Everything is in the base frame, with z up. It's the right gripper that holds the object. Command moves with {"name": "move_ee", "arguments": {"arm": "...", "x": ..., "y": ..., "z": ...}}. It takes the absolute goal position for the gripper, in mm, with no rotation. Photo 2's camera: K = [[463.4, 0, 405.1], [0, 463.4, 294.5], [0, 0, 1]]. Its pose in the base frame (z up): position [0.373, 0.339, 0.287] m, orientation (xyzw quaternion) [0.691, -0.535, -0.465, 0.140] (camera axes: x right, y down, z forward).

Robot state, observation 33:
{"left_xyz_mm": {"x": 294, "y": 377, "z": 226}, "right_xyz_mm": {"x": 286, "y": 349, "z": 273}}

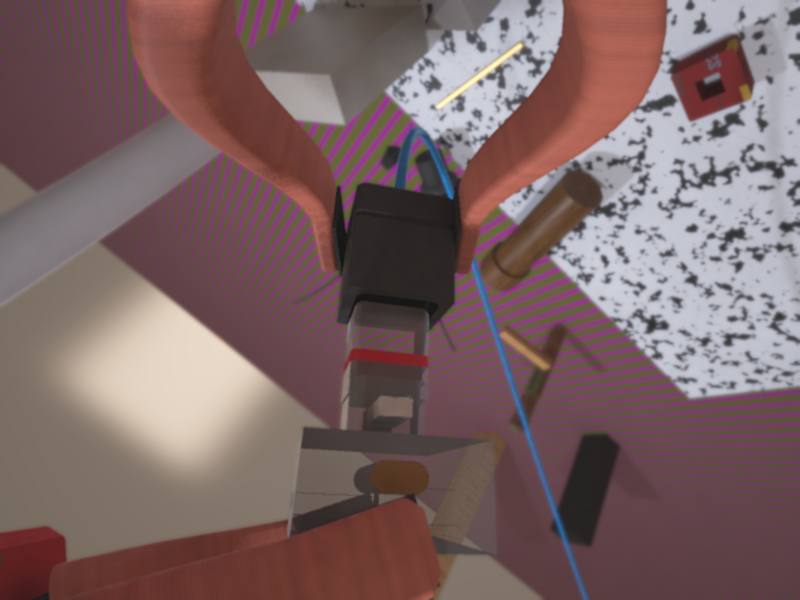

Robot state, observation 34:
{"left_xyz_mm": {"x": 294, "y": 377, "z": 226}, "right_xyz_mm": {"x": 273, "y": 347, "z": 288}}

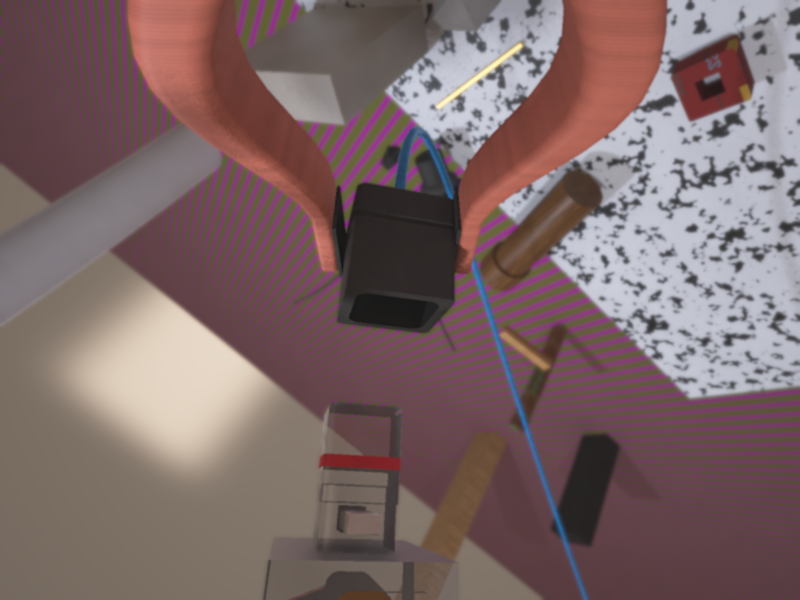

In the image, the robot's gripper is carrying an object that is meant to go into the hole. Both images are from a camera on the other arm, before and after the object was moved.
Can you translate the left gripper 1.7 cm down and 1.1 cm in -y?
{"name": "move_ee", "arguments": {"arm": "left", "x": 294, "y": 366, "z": 209}}
